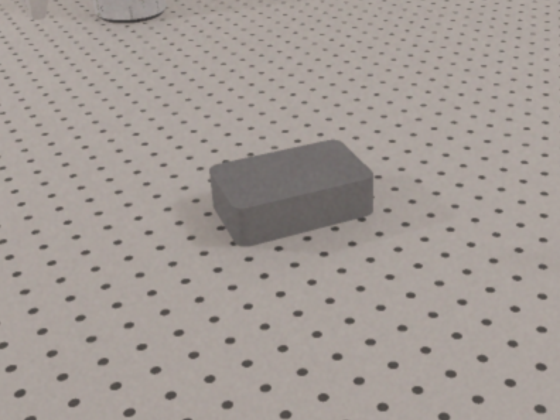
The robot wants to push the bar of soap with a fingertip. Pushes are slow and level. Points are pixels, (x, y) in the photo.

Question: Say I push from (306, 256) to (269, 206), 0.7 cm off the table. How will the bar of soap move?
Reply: It slides, and turns clockwise by about 25° (seen from above).

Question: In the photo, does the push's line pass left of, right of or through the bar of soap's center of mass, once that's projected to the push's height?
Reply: Left of it

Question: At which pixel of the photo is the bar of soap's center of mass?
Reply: (291, 189)

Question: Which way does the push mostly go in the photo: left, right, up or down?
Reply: up
